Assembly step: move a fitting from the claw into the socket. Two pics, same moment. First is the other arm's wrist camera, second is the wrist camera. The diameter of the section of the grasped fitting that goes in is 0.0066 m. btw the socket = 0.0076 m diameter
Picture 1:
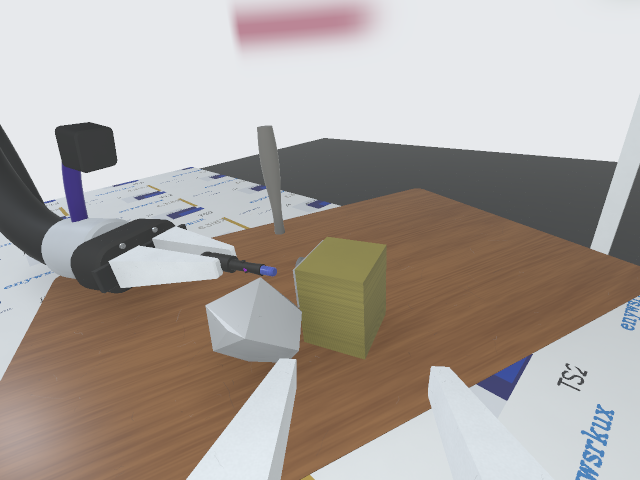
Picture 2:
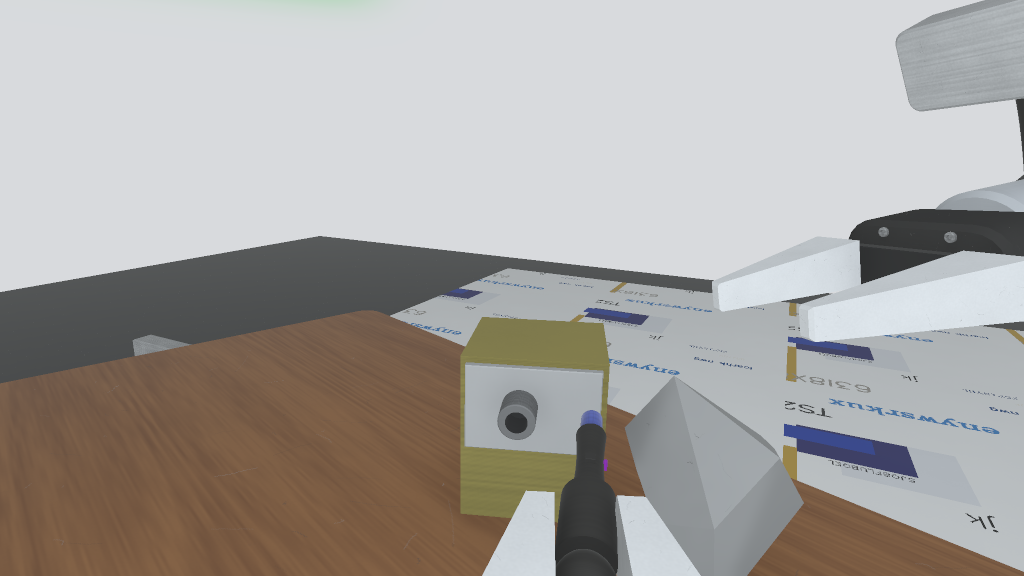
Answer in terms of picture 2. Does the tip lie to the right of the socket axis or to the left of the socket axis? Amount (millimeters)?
23.9 mm right

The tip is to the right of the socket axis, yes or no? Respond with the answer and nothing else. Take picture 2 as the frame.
yes

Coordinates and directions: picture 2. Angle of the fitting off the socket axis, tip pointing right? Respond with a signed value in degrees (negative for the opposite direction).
+2

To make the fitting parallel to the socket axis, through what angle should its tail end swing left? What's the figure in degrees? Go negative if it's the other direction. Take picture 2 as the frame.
-2

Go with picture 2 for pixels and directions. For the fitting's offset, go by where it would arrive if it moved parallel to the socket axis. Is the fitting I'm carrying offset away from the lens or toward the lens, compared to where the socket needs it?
It's offset toward the lens.

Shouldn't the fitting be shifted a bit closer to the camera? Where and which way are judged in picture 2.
No

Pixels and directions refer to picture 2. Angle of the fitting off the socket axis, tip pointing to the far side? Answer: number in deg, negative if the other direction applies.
-3

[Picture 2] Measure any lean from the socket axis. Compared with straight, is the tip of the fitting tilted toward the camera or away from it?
The tip is tilted 3° toward the camera.
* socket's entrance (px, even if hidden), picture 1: (299, 264)
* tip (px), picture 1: (274, 272)
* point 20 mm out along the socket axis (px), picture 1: (277, 260)
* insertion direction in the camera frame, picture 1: [0.90, 0.13, -0.42]
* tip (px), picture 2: (591, 418)
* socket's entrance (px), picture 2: (516, 422)
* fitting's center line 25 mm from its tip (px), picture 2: (589, 464)
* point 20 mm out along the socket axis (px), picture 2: (509, 454)
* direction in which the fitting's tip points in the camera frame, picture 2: [0.16, -0.27, 0.95]
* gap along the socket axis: 6.0 mm
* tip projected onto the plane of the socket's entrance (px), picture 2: (591, 409)
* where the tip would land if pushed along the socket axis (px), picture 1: (281, 273)

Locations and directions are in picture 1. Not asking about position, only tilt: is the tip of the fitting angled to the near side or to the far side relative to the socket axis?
near side

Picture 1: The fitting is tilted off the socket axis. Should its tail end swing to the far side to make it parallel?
no
